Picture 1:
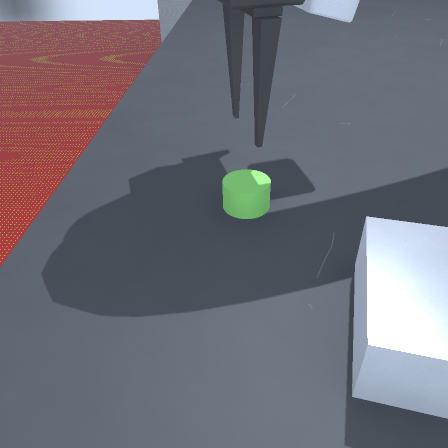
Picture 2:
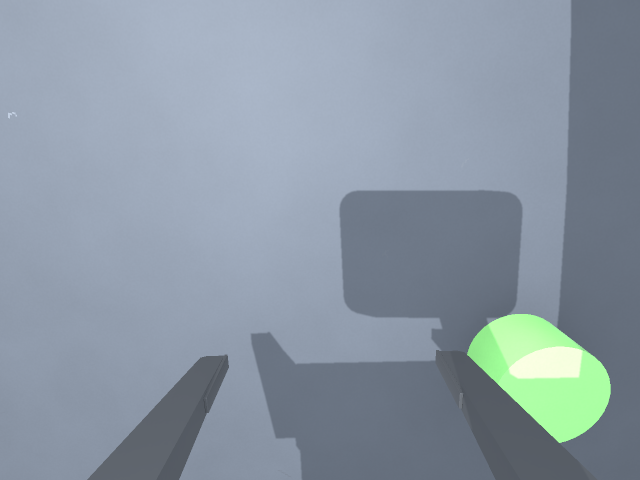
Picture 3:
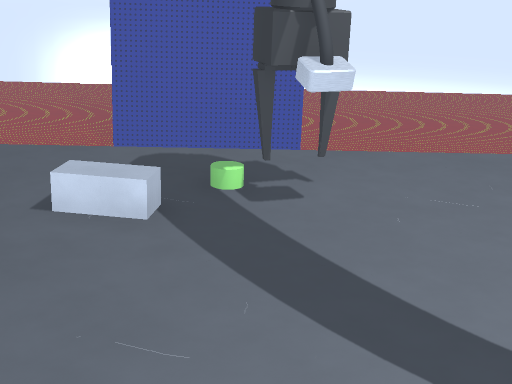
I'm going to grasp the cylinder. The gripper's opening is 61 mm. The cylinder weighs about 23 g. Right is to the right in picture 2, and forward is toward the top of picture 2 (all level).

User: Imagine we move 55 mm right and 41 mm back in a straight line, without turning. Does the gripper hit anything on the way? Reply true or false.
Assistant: false
